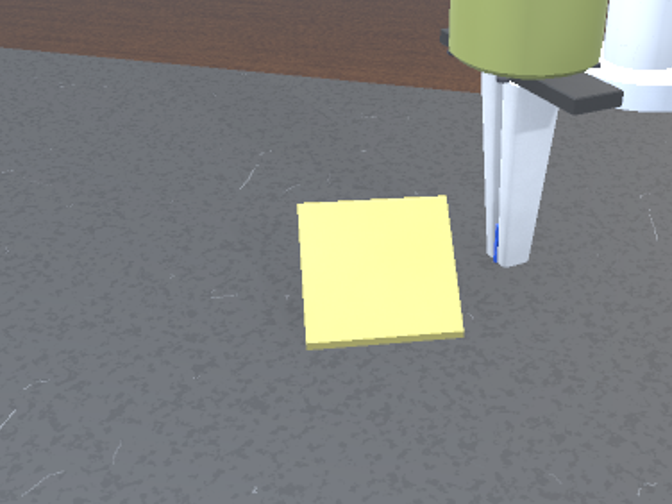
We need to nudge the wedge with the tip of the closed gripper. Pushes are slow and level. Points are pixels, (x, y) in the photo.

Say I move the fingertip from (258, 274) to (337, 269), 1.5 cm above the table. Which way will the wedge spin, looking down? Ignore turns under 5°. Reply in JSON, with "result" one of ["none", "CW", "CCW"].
{"result": "none"}
